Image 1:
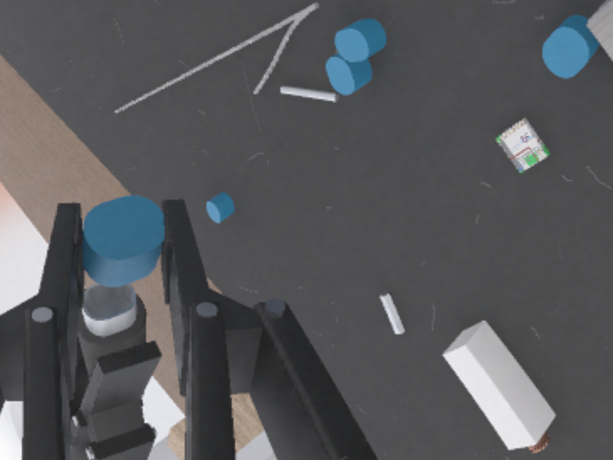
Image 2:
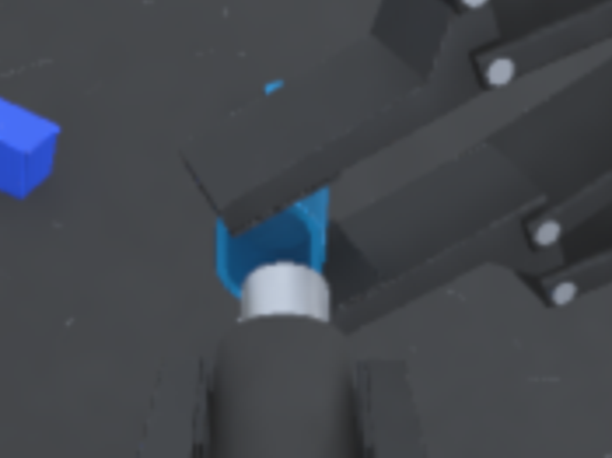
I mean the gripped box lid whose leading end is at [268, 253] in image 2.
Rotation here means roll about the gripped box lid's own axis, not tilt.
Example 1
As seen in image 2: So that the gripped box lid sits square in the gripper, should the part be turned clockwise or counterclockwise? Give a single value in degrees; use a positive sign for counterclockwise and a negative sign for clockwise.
+21.4
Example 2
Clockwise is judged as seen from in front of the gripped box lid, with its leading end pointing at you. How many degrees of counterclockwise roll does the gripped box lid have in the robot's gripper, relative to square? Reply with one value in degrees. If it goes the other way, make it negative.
-21.4
